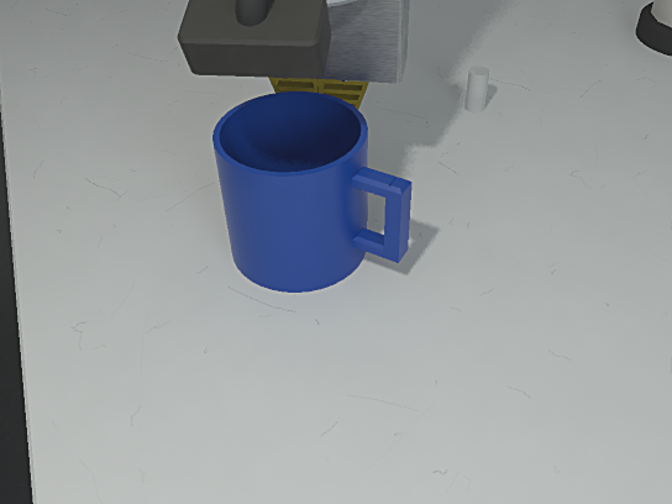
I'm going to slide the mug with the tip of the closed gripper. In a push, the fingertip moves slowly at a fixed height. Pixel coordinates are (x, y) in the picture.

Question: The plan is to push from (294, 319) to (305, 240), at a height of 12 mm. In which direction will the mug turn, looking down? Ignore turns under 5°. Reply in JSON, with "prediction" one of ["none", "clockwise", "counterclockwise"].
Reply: {"prediction": "none"}
